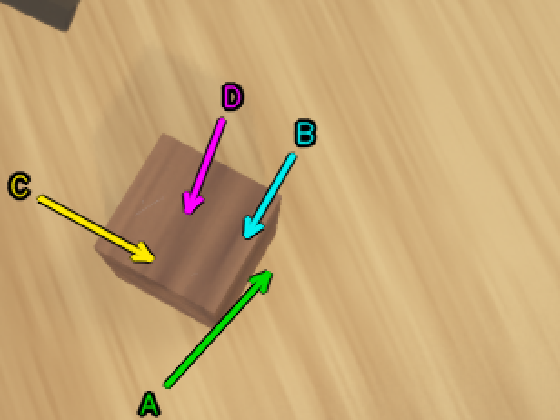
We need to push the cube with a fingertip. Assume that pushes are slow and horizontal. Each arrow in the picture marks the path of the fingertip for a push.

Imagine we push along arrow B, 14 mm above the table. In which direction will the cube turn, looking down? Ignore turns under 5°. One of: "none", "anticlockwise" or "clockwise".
clockwise
